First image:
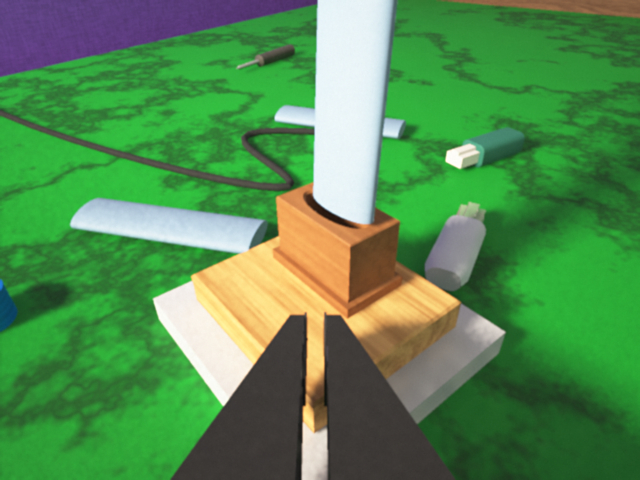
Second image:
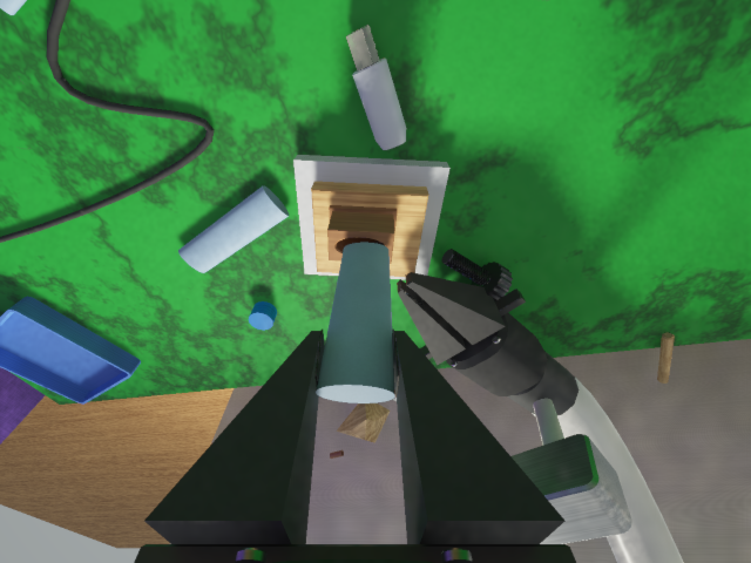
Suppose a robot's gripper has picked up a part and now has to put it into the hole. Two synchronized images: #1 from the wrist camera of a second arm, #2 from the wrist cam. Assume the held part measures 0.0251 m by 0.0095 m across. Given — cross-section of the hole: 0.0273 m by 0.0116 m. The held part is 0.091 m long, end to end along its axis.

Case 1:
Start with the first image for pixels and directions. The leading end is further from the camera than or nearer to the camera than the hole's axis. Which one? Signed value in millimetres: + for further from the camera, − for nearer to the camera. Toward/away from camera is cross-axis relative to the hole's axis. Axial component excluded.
-2.5
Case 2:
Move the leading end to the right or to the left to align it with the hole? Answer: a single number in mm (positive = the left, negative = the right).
2.1
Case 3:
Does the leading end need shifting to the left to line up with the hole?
yes
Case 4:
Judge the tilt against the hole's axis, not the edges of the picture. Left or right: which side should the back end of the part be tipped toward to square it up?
Left
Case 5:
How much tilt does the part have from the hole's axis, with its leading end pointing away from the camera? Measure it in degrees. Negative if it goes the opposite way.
-2
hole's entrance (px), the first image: [335, 207]
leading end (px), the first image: [342, 206]
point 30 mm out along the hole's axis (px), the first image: [336, 115]
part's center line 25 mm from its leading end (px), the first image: [347, 128]
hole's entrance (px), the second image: [360, 247]
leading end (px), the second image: [366, 249]
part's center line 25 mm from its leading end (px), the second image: [364, 275]
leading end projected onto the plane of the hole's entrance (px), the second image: [366, 248]
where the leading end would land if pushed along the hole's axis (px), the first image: [342, 212]
